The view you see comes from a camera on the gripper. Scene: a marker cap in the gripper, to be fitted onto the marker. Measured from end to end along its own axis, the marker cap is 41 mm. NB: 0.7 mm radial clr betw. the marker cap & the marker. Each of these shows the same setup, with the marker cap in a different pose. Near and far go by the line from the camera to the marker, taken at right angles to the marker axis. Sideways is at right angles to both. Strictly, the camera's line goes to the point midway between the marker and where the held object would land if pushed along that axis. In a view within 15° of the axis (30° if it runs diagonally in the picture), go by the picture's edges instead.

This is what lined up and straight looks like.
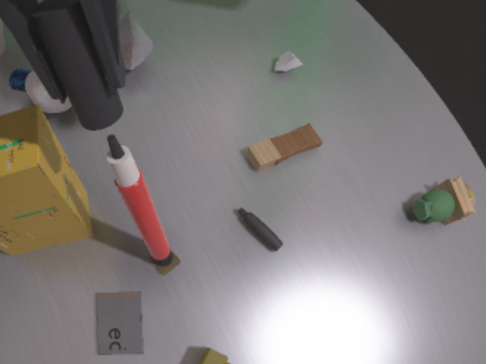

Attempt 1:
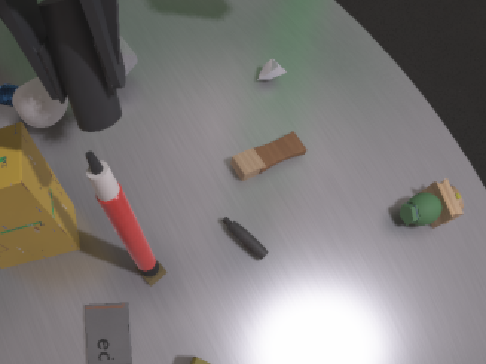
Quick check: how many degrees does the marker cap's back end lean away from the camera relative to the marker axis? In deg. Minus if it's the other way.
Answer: +8

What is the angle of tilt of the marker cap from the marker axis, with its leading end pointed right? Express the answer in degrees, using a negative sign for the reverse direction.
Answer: -4
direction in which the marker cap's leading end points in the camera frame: [0.05, 0.56, 0.83]

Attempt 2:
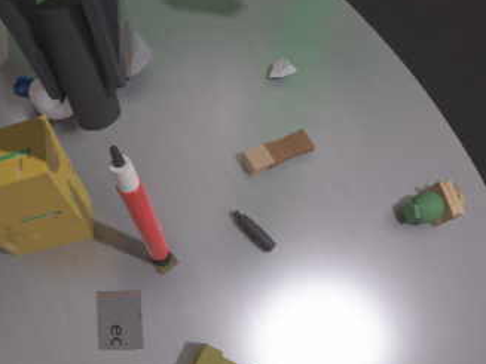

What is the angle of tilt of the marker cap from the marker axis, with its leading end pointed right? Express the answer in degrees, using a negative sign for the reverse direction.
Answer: -3
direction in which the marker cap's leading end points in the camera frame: [0.01, 0.42, 0.91]
